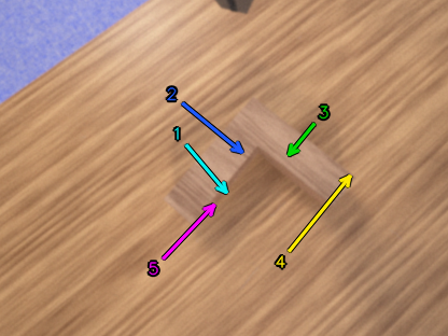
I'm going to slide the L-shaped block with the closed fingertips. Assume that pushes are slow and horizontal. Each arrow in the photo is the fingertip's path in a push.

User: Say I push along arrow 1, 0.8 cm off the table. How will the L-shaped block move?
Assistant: It slides, and turns counterclockwise by about 35° (seen from above).
